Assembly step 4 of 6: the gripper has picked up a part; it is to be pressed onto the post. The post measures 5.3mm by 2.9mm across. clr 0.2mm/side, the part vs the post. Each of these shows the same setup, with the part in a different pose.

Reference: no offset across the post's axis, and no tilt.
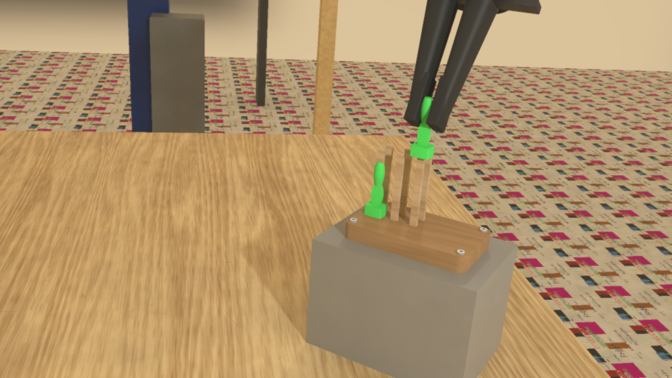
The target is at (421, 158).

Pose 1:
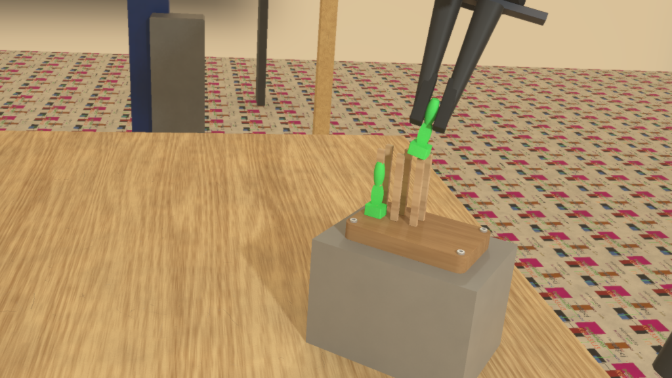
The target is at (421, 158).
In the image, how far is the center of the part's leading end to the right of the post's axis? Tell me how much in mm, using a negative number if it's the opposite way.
-2.5
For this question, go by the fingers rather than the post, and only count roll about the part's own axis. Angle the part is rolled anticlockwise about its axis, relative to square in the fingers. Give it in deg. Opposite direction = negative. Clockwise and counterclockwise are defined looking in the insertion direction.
-10
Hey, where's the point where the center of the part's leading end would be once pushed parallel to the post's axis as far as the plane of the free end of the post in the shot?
(417, 157)

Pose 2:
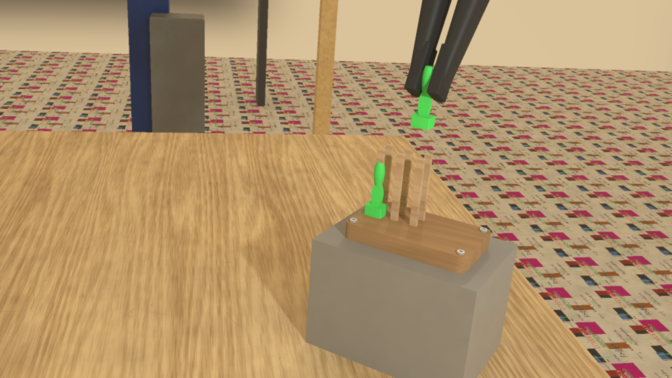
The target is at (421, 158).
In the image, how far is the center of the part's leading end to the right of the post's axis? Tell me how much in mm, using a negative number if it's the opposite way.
-1.9
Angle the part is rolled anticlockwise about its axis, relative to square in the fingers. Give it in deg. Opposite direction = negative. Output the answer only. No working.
0
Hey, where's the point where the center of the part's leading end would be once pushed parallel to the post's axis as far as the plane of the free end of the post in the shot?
(418, 157)

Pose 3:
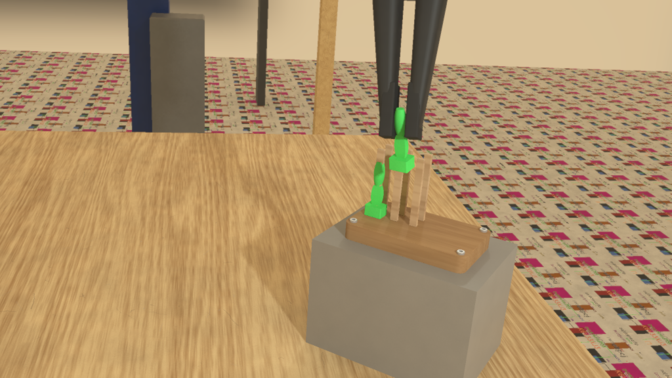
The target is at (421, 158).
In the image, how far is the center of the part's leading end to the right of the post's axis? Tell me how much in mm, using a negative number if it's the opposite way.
-12.2
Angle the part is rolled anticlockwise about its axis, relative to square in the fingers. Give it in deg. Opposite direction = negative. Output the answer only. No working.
-18
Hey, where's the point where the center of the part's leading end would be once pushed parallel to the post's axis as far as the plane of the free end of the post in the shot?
(401, 171)

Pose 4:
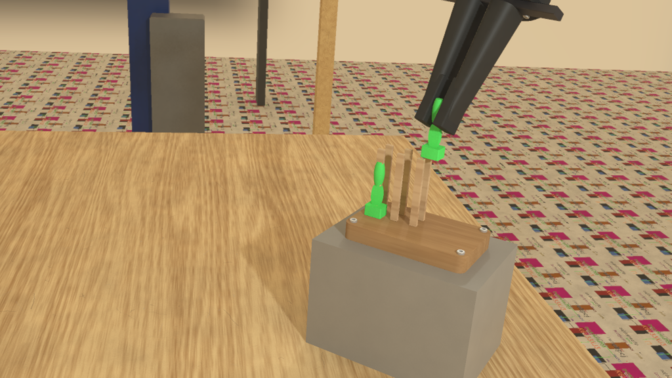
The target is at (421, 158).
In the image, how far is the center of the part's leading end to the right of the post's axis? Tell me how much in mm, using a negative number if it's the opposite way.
7.6
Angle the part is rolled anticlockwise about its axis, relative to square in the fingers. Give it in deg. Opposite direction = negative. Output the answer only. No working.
15
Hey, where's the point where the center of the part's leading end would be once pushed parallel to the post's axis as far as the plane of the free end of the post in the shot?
(432, 157)

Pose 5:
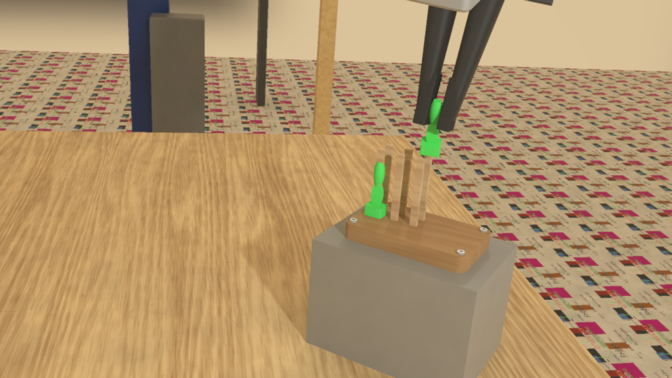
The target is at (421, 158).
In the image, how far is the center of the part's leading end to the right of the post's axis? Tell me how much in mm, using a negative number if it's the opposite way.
5.5
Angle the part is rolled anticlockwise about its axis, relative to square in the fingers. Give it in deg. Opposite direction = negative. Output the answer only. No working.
12
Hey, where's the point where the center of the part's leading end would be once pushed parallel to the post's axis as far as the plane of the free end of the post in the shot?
(428, 160)

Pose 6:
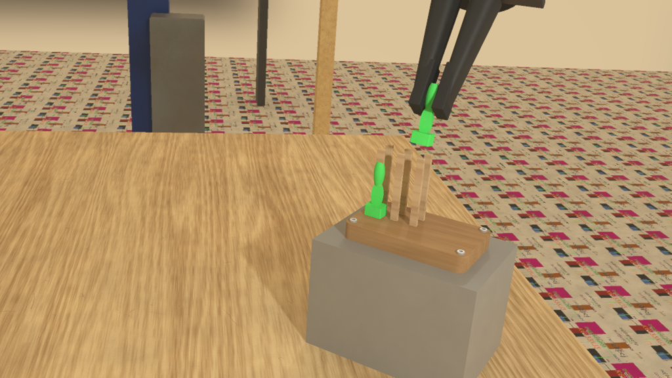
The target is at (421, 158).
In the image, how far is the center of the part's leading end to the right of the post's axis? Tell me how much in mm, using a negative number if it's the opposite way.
-1.2
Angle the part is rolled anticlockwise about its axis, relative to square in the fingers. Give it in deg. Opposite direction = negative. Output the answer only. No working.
0
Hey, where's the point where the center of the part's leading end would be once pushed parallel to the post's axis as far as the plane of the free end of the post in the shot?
(419, 159)

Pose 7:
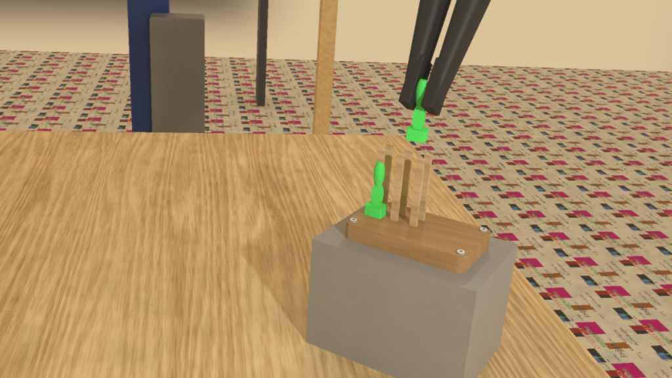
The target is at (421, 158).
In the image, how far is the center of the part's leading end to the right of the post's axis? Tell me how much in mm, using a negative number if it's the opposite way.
-4.7
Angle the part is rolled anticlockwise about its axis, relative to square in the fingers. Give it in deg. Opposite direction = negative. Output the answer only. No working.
12
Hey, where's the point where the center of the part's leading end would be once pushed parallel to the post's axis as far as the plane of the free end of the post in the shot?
(414, 157)
